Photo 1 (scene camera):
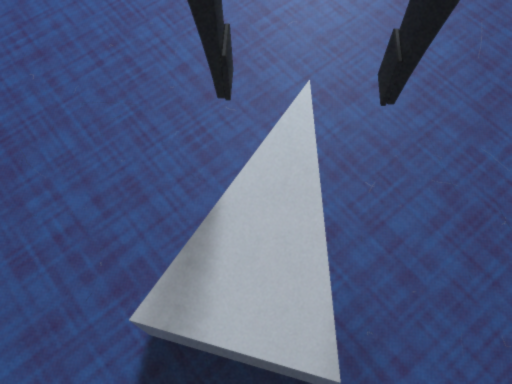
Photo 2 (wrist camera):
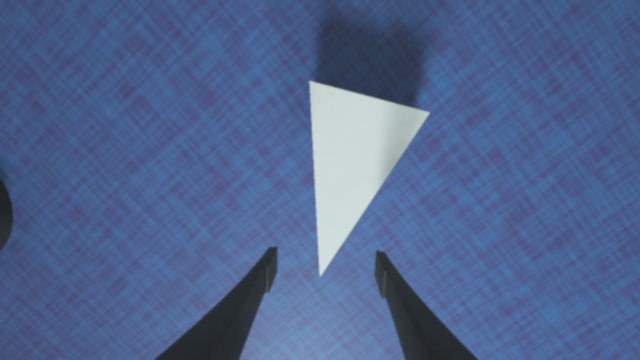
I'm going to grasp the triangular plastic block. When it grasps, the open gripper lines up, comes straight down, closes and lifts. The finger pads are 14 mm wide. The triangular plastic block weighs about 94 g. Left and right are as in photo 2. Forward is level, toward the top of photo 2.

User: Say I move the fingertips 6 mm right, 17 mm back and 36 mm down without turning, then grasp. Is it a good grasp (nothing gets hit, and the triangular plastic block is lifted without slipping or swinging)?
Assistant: Yes.
